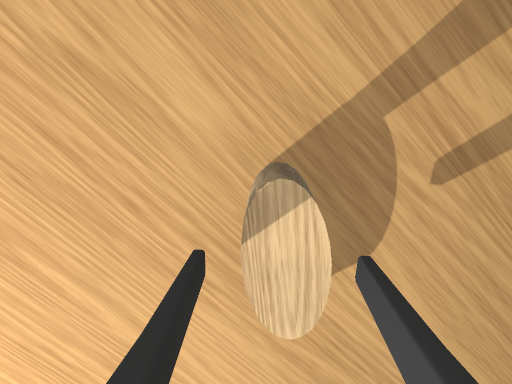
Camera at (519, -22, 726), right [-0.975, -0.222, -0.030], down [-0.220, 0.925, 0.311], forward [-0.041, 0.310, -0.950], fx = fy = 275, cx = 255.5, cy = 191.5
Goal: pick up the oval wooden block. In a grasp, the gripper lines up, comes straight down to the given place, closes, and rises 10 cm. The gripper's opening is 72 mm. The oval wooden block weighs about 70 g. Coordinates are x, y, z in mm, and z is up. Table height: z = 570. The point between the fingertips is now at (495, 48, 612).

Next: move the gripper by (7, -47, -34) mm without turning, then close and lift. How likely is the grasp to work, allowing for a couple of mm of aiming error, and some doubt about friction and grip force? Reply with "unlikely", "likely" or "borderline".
unlikely
